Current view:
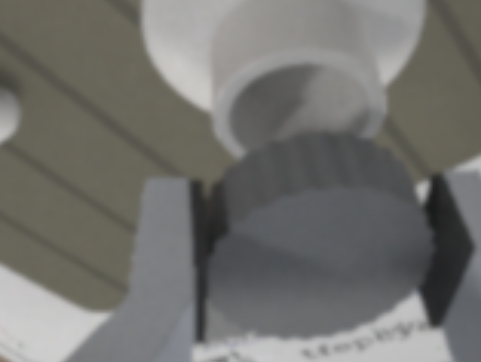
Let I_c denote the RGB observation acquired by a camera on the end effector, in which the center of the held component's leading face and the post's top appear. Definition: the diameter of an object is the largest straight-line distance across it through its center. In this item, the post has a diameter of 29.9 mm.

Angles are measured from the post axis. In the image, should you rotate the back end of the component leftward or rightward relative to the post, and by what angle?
Leftward, 4°
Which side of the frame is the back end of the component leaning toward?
Right
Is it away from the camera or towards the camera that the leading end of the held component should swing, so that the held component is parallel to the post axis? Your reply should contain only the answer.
towards
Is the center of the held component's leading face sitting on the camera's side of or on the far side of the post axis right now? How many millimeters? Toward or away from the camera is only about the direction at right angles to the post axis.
5.4 mm to the far side
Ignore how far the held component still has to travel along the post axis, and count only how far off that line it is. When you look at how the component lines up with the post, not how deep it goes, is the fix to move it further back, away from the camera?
No
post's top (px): (300, 117)
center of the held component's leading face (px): (309, 217)
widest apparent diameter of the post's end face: 168 px
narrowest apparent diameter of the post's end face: 116 px
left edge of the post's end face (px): (217, 129)
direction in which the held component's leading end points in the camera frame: [0.01, -0.63, 0.77]
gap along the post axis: 16.7 mm
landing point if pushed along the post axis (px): (299, 139)
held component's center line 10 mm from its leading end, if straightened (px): (315, 271)
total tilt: 10°
